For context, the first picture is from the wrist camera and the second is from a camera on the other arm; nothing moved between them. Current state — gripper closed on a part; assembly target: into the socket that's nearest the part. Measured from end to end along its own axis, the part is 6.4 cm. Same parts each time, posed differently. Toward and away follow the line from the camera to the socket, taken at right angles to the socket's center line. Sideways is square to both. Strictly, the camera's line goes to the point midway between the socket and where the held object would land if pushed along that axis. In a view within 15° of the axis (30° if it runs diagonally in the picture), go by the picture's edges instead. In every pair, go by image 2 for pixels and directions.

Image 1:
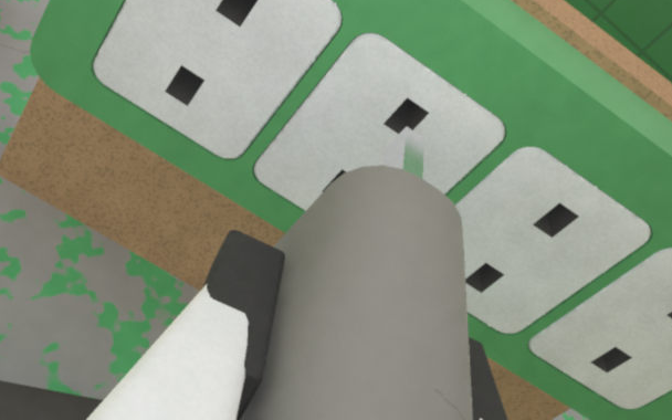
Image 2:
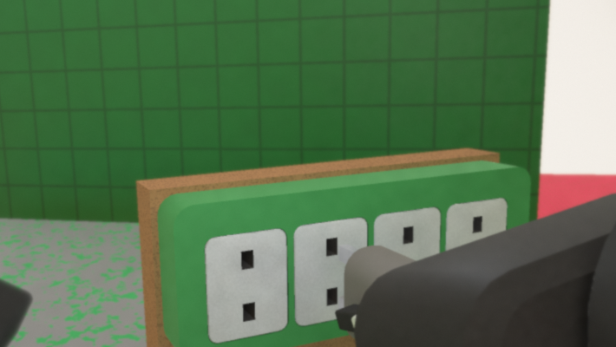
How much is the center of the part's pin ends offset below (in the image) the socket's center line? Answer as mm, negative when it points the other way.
-0.1
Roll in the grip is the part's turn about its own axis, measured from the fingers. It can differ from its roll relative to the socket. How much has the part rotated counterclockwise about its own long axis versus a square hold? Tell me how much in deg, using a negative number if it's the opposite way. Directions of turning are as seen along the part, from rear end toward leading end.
-8
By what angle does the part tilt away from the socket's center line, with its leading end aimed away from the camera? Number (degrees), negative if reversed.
0
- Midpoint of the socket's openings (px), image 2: (332, 271)
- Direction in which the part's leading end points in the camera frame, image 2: [-0.37, -0.16, 0.91]

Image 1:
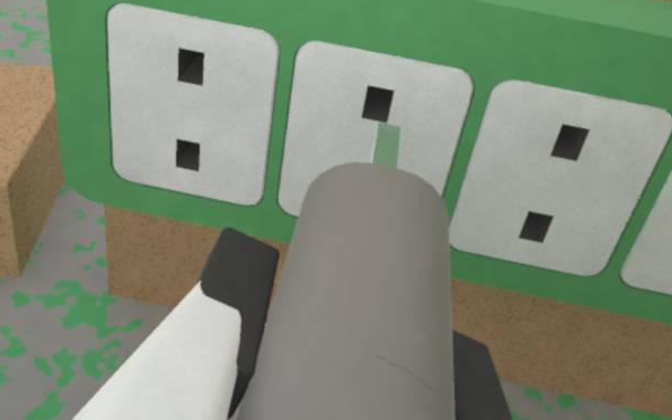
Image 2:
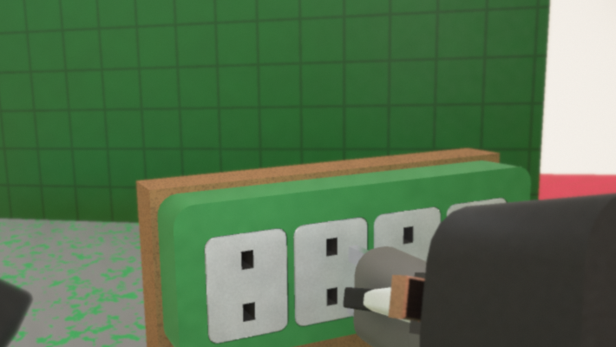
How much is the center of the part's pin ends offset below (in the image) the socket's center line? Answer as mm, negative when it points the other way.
-1.5
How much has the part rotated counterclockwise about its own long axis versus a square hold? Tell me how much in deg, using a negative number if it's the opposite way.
17
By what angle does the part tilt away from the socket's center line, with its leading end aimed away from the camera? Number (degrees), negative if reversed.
0
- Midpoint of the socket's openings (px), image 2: (332, 271)
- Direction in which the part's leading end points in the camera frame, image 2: [-0.37, -0.17, 0.91]

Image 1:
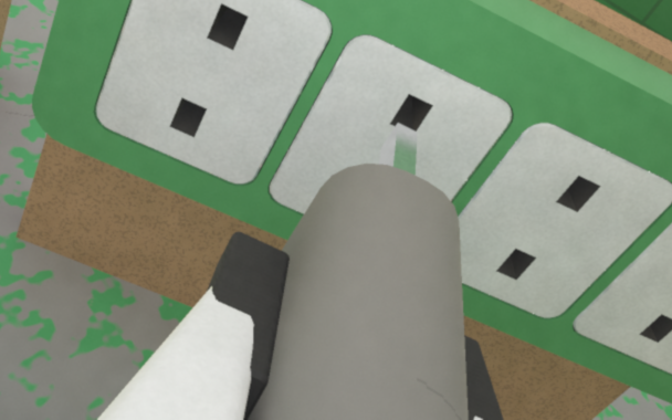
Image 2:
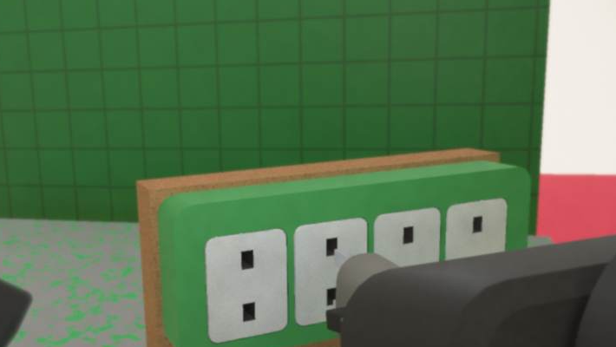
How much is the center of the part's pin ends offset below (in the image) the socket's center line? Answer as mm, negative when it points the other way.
2.2
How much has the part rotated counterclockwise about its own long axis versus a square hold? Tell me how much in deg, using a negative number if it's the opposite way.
0
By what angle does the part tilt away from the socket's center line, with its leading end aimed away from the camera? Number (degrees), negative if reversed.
1
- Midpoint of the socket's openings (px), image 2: (332, 271)
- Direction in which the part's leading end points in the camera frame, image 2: [-0.33, -0.22, 0.92]

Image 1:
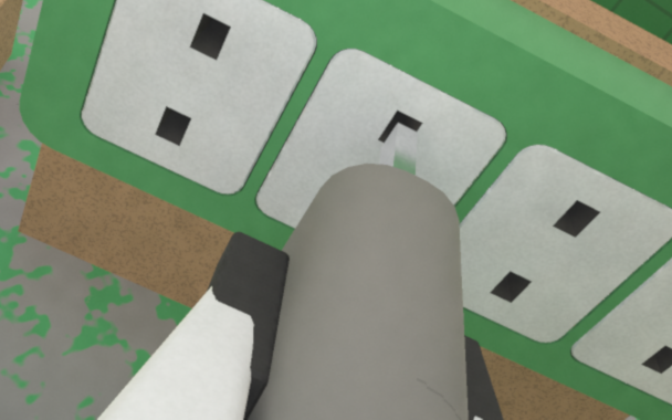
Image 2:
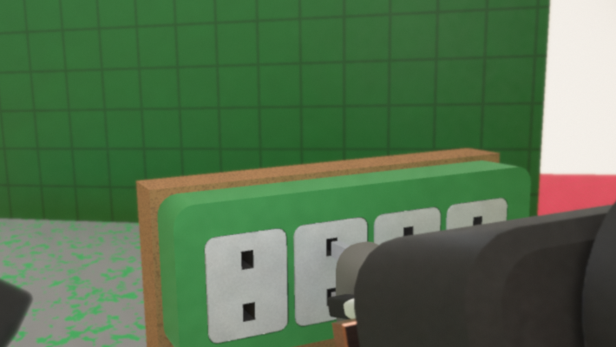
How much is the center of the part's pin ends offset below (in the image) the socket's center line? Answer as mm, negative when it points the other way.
0.0
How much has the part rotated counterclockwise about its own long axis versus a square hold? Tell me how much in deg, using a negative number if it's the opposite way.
0
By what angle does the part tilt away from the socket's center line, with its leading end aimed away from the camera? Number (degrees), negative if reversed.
0
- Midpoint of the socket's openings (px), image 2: (332, 271)
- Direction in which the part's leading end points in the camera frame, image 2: [-0.37, -0.17, 0.91]
